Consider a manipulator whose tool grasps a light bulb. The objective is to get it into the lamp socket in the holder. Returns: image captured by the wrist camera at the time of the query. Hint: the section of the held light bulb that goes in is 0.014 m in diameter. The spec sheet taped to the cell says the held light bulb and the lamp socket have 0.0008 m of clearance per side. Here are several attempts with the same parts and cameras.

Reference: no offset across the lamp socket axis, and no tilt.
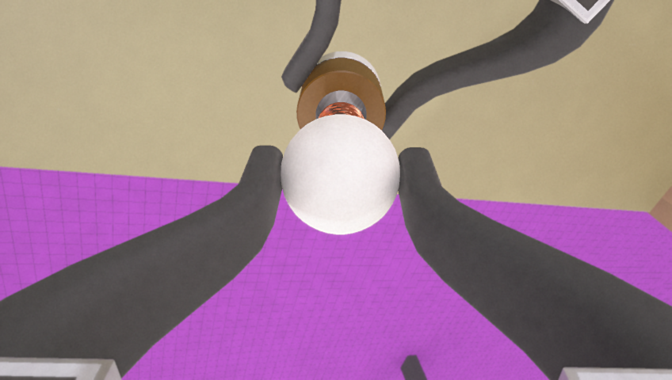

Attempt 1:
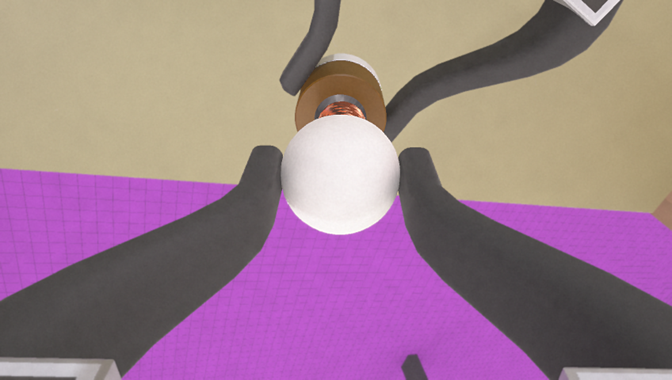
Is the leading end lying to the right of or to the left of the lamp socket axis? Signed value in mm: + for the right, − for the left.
+0.4
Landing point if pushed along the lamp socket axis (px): (341, 119)
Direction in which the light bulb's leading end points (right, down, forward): [0.02, -0.52, 0.85]
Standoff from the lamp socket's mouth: 2.5 mm
